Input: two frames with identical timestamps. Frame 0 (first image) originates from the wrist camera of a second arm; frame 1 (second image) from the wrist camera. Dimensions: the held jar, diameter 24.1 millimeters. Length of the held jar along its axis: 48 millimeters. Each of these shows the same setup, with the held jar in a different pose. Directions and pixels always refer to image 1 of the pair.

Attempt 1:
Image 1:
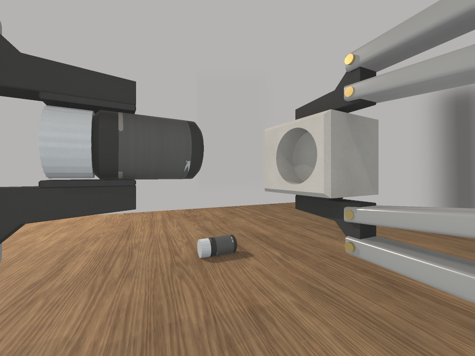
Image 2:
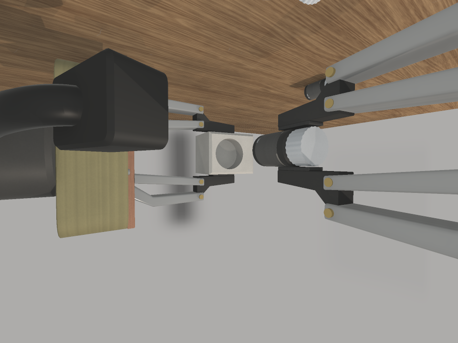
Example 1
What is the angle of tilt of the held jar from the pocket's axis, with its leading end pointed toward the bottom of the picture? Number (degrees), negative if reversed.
0
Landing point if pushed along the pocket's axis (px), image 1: x=294, y=156

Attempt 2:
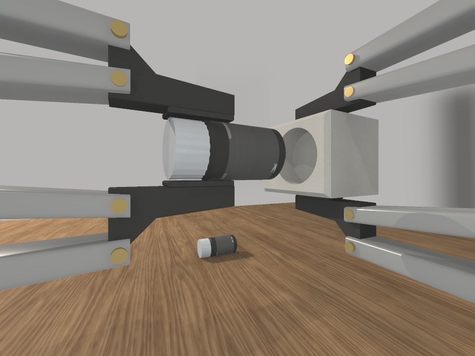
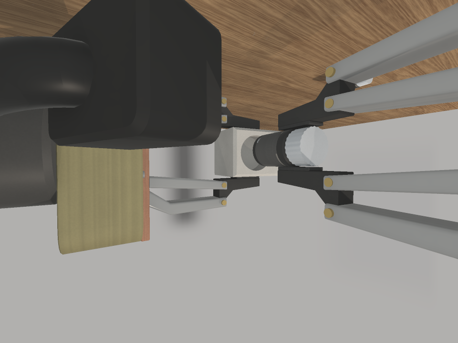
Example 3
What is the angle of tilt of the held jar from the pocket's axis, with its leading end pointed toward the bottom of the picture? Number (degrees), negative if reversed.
0
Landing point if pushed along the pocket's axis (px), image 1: x=303, y=156
